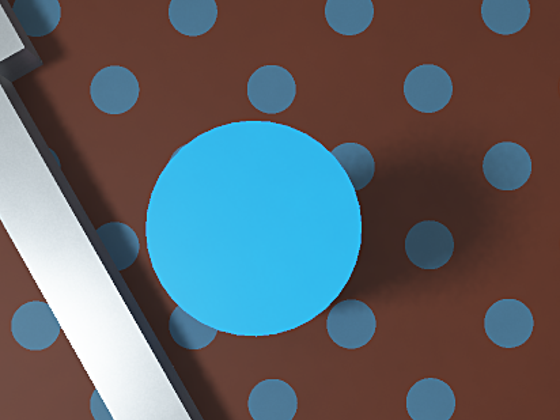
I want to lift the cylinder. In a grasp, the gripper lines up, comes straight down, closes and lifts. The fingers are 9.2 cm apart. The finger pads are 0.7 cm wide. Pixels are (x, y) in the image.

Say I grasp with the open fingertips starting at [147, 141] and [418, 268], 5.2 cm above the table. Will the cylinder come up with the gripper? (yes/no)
yes
